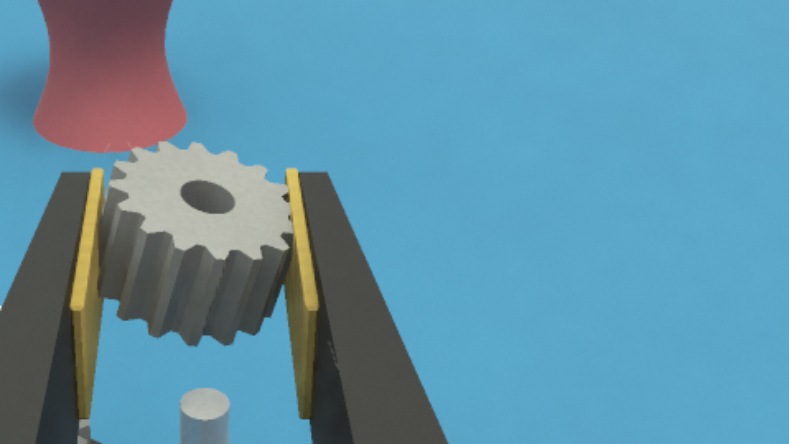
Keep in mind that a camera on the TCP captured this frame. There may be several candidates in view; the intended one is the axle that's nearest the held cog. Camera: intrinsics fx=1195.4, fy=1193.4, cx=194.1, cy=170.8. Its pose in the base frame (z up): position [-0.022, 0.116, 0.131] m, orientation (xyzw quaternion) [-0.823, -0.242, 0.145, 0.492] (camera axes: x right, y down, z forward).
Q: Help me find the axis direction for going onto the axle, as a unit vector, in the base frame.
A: [0.00, 0.00, -1.00]
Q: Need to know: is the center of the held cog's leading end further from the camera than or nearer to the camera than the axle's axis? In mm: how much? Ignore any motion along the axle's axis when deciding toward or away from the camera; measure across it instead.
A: further, 5 mm
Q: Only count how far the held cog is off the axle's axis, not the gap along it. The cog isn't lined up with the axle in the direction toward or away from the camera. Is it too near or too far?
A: Too far
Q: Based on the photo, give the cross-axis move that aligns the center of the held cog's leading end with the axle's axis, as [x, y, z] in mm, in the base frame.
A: [4.8, -2.7, 0.0]
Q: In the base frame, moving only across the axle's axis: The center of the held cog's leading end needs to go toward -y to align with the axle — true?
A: yes
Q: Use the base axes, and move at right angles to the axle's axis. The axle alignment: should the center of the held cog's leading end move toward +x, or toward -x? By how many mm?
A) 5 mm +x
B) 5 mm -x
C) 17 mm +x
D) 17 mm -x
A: A
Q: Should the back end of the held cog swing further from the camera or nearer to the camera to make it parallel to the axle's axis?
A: further
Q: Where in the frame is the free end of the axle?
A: [204, 403]
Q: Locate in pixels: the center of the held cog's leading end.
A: [181, 281]
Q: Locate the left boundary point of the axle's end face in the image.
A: [179, 403]
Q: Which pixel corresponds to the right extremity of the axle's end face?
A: [229, 403]
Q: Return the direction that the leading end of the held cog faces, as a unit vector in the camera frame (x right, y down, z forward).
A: [-0.24, 0.82, 0.53]
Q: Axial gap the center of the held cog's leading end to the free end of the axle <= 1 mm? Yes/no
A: no
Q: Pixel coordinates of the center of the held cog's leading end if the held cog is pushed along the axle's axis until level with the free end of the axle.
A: [182, 377]
